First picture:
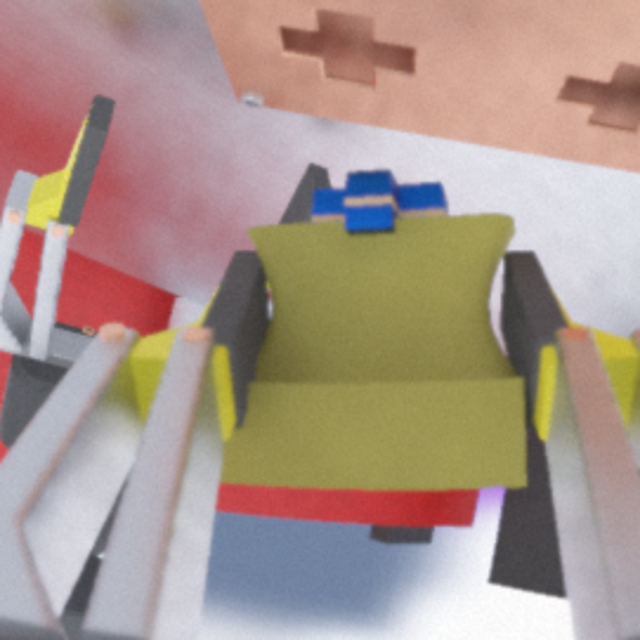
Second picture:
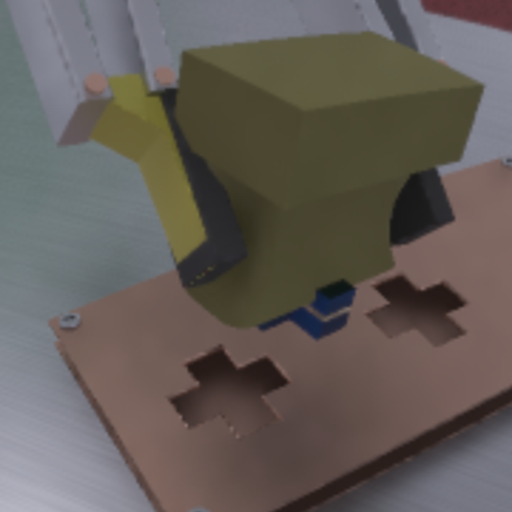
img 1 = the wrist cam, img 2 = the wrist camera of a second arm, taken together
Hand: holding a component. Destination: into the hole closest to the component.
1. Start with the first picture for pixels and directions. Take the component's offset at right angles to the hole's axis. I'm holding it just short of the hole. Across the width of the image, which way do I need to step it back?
To the left.

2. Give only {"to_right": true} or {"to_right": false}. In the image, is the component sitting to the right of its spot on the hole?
{"to_right": true}

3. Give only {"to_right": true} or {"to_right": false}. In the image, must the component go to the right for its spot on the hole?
{"to_right": false}

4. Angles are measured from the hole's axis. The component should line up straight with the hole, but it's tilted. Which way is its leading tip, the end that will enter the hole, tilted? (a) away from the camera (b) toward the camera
a

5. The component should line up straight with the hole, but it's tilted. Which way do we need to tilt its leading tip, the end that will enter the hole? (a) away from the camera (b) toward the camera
b

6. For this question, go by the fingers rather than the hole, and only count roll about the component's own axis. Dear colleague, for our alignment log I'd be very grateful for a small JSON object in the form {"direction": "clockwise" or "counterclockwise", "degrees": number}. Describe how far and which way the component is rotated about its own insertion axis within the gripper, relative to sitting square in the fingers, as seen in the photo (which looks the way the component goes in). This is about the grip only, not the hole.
{"direction": "counterclockwise", "degrees": 10}

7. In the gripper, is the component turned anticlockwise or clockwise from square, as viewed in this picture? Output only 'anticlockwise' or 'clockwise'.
anticlockwise

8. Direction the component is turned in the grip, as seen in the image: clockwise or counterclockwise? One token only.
counterclockwise

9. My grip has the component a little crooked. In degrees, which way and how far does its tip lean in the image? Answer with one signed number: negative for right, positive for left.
11°

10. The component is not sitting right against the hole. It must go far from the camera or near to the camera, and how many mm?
Near to the camera, by 5.0 mm.

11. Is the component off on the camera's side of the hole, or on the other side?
the other side

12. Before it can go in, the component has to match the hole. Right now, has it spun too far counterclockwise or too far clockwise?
counterclockwise

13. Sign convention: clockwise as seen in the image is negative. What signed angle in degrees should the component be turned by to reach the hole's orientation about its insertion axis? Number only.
-10
